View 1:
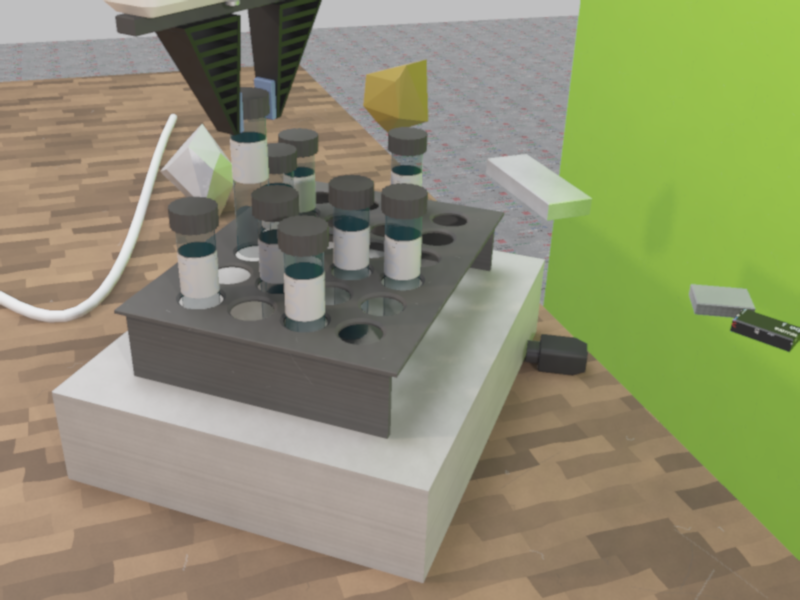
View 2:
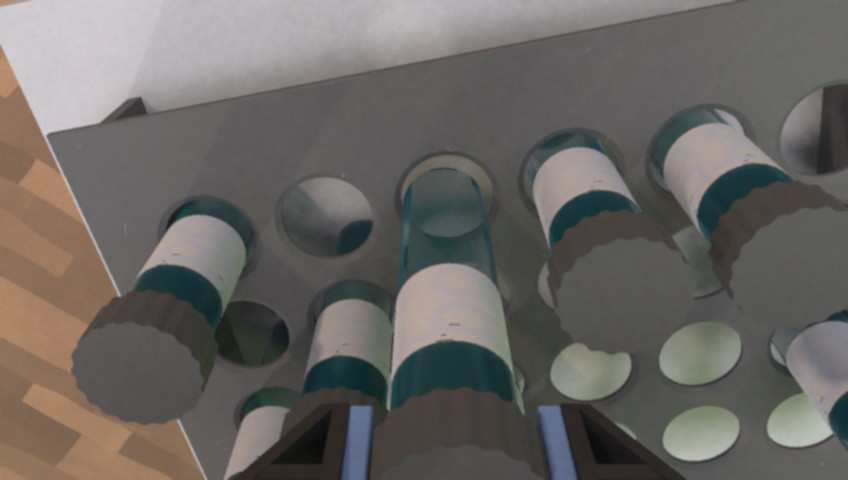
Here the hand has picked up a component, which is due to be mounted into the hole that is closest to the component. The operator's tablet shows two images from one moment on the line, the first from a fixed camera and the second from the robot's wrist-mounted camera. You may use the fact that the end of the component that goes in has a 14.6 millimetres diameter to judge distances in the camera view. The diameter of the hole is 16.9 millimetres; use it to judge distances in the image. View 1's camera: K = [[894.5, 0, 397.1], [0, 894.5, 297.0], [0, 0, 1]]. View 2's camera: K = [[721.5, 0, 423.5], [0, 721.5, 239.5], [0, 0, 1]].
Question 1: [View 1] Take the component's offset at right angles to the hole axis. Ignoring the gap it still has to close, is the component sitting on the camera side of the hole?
Yes

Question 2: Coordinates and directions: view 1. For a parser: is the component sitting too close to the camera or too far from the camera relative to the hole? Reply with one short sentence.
It is too close to the camera.
